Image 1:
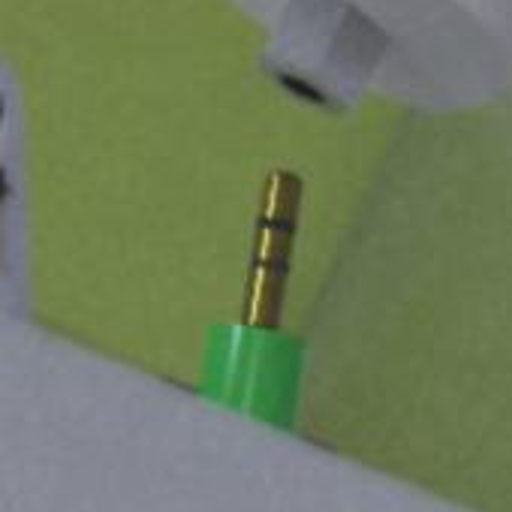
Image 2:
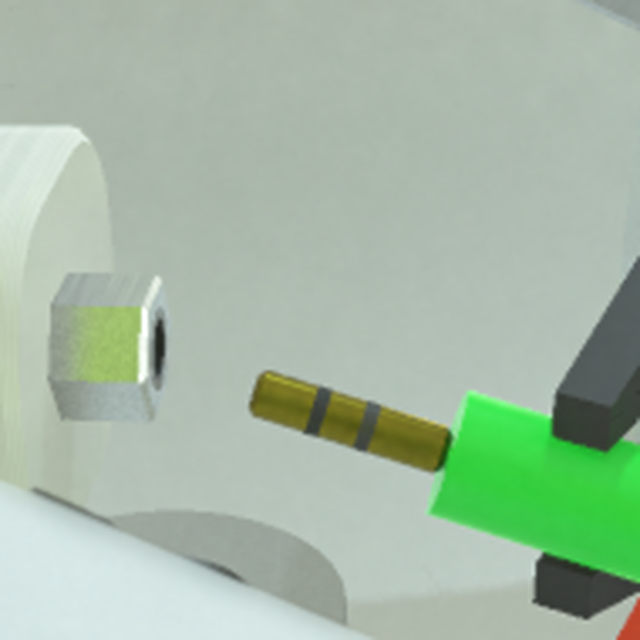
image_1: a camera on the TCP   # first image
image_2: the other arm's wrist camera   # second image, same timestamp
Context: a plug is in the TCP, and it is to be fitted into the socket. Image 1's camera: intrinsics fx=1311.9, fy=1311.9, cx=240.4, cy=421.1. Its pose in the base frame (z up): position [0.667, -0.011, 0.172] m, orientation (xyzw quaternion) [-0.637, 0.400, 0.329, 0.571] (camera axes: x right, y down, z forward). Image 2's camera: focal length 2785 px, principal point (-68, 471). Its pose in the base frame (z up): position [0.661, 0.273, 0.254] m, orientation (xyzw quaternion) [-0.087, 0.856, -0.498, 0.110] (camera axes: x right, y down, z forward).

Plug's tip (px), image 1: (285, 174)
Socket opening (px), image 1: (302, 88)
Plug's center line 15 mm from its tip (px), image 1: (257, 343)
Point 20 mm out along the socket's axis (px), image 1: (194, 293)
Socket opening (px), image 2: (158, 348)
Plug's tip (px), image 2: (253, 390)
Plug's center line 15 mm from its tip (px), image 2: (461, 456)
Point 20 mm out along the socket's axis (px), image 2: (446, 356)
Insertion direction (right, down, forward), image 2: [-0.96, -0.04, 0.27]
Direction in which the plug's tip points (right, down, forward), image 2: [-0.95, -0.31, 0.10]
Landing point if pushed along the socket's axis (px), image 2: (156, 387)
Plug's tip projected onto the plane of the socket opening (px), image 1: (321, 105)
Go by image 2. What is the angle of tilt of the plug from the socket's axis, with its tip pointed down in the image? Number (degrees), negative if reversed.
-16
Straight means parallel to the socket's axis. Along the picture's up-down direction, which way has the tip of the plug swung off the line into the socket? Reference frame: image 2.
Upward
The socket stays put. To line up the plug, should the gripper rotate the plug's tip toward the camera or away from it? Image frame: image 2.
Rotate the tip 9° away from the camera.
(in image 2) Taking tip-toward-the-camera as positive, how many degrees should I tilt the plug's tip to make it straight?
-9 degrees
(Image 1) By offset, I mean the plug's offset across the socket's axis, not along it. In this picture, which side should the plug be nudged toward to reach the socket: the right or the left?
It should be nudged toward the left.
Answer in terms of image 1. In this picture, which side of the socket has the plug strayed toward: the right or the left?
It has strayed toward the right.
